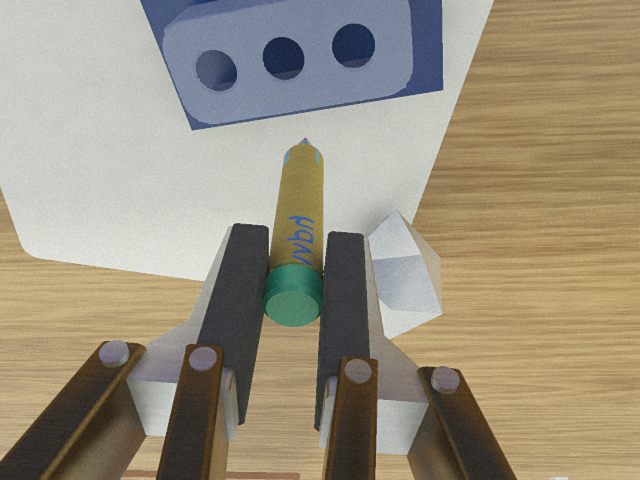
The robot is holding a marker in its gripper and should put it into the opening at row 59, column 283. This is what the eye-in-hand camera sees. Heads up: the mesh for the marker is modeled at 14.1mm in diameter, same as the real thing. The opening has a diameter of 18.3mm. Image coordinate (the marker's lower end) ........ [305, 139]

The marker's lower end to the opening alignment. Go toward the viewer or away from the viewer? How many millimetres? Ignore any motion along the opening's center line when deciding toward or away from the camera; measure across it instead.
Toward, 12.5 mm
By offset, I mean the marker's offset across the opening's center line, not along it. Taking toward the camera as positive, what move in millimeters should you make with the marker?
12.5 mm
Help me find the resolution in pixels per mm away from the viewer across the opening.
2.3
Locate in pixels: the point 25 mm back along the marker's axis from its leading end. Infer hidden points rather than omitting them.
[302, 172]
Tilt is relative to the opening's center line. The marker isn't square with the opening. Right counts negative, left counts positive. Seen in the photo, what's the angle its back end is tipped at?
-1.5°
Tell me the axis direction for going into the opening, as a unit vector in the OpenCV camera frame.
[0.04, -0.64, 0.77]
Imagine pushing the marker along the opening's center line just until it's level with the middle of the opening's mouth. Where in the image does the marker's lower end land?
[311, 96]
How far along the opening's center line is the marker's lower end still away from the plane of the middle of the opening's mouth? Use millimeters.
41.4 mm
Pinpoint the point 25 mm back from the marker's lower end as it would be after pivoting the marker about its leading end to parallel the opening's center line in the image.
[300, 174]
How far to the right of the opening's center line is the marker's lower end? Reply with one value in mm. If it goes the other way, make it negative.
+15.5
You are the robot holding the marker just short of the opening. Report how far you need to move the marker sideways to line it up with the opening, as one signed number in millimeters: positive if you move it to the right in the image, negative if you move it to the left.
-15.5 mm
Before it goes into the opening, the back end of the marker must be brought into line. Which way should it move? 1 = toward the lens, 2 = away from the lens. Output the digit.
2
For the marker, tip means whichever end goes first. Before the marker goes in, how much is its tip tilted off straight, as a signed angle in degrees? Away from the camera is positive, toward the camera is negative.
+1.8°
